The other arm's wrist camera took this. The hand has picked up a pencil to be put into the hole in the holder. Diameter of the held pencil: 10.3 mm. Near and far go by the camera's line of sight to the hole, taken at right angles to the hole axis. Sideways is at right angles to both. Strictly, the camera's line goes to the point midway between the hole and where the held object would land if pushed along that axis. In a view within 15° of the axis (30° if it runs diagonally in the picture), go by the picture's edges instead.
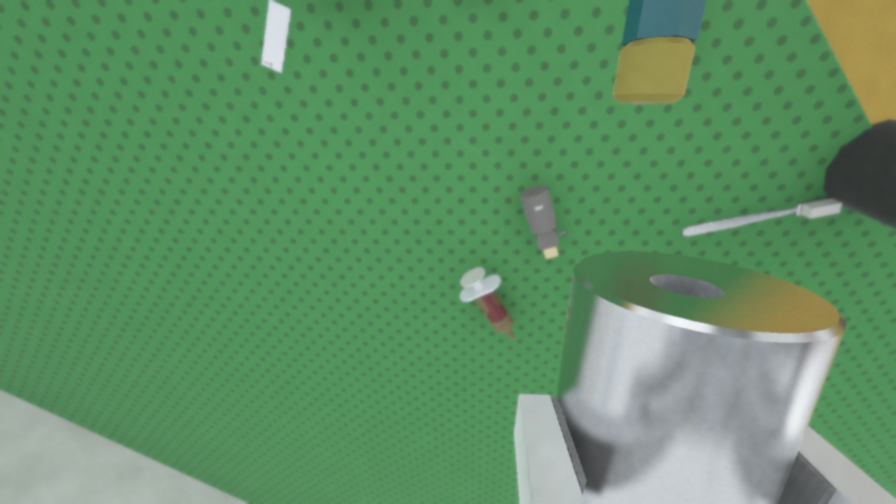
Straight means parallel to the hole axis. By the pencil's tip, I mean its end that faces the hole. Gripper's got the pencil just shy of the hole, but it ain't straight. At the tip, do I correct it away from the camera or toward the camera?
Toward

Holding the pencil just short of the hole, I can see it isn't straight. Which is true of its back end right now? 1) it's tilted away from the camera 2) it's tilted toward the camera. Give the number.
2

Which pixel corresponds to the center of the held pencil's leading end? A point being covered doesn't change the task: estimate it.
(645, 102)

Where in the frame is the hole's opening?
(685, 285)

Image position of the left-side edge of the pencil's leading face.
(618, 102)

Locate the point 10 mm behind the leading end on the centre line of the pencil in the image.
(659, 32)

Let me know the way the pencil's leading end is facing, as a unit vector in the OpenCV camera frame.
[-0.02, 0.94, 0.35]

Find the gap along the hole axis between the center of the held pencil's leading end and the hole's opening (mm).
29.8 mm

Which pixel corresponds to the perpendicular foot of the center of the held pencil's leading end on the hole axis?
(728, 100)

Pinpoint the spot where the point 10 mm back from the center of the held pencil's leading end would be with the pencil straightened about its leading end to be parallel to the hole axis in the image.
(657, 33)

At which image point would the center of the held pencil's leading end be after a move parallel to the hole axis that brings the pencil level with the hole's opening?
(616, 273)
